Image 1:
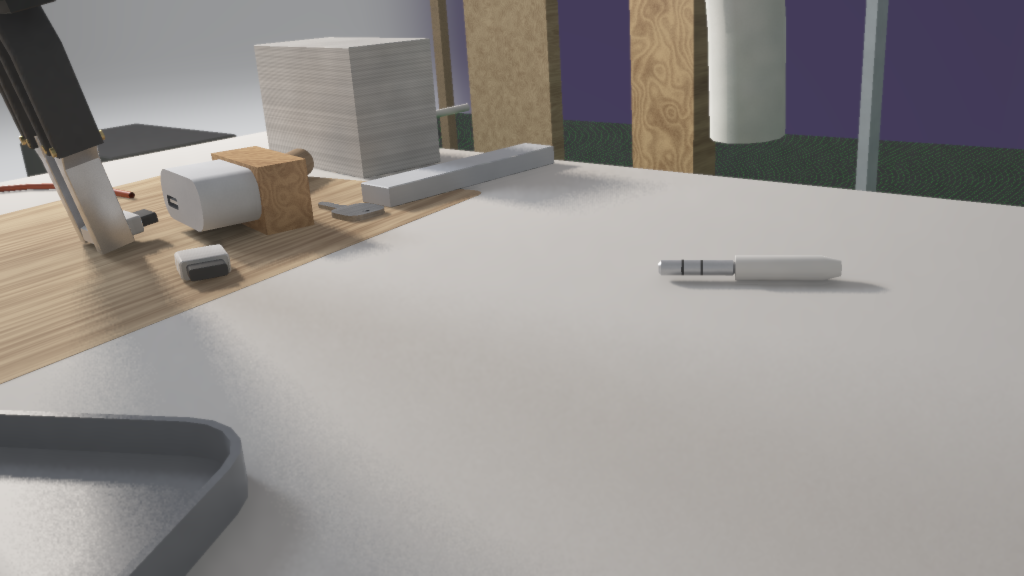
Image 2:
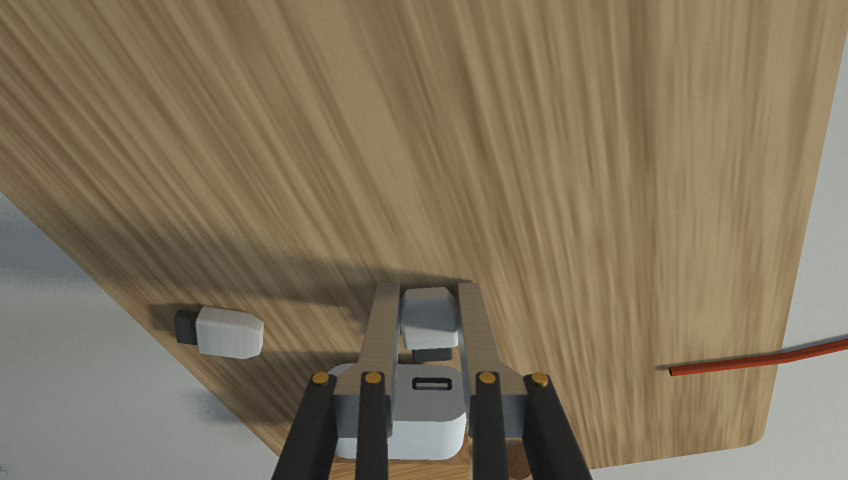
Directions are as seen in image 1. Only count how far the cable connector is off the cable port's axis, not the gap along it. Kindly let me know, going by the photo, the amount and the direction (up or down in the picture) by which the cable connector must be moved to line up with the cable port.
Up, 5 mm

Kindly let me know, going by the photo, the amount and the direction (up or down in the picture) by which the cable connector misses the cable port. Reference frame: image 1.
Down, 5 mm

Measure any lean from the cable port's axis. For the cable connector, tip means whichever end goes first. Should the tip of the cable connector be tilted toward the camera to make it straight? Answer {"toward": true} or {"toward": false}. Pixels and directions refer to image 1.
{"toward": true}

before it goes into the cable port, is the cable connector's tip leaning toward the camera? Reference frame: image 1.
no

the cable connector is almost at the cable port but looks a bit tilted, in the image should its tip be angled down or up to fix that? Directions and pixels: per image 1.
its tip should be angled down.

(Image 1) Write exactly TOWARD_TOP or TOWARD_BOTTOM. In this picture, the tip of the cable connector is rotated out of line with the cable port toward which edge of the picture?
TOWARD_TOP

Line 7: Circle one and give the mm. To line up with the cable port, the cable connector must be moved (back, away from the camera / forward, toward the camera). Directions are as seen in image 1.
Forward, toward the camera, 1 mm

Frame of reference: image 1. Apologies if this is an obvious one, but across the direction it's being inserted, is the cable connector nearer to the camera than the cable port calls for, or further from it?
further

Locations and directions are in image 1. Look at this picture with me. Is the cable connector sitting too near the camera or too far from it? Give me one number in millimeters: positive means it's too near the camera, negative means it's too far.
-1 mm
